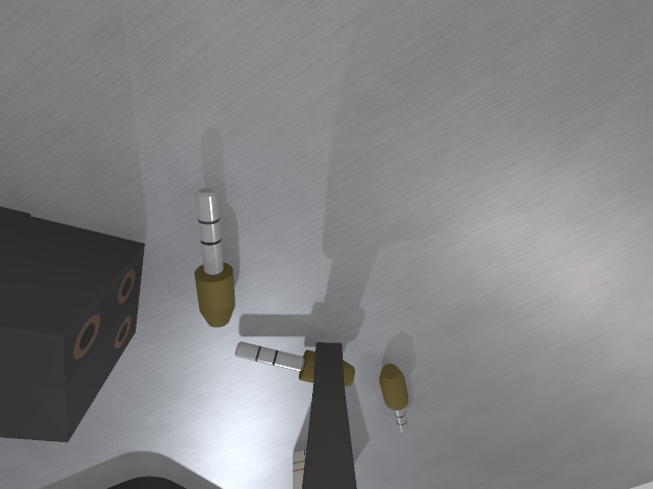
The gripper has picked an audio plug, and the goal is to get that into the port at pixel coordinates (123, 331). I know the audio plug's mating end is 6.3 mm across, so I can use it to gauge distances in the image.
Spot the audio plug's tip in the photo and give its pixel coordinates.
(236, 348)
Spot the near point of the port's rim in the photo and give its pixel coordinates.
(120, 331)
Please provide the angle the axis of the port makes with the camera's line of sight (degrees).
76°
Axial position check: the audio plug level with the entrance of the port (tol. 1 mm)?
No
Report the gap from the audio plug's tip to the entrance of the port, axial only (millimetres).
39.9 mm
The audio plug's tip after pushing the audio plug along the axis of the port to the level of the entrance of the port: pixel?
(134, 331)
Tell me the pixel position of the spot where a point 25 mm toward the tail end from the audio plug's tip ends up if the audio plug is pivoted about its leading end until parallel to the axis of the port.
(292, 357)
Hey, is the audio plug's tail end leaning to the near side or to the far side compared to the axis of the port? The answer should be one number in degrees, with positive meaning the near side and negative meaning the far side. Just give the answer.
6
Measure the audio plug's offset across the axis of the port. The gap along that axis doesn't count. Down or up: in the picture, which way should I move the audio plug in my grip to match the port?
down
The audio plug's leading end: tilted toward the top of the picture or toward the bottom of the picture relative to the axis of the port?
Up
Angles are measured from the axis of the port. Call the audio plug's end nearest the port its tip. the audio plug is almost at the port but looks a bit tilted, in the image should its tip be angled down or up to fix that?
its tip should be angled down.
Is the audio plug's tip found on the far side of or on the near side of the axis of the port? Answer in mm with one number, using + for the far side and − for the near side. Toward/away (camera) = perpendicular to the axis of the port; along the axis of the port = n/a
14.4
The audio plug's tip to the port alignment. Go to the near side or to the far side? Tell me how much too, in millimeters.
Near side, 14.4 mm
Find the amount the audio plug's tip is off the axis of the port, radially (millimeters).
14.4 mm
